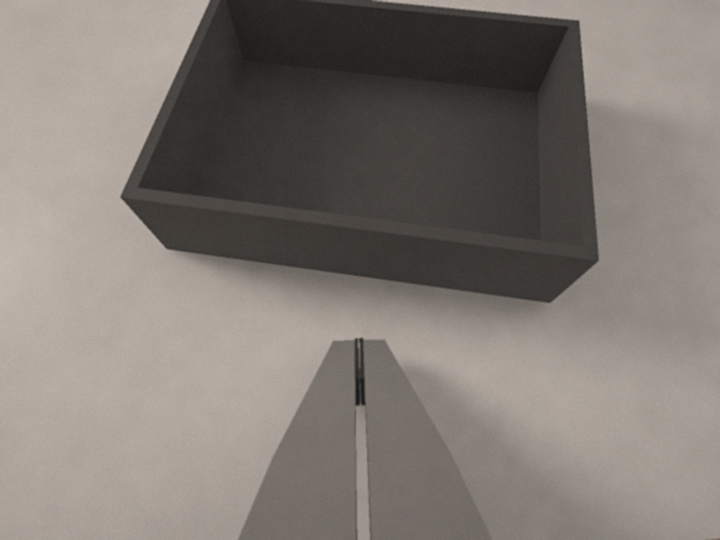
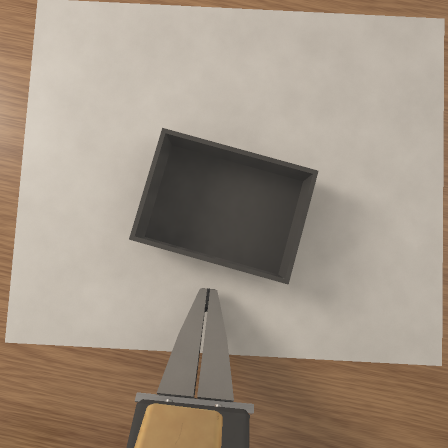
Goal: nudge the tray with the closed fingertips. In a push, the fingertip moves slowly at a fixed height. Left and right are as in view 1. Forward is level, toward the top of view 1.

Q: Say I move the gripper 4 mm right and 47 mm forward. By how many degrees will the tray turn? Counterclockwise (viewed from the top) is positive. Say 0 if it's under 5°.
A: 0
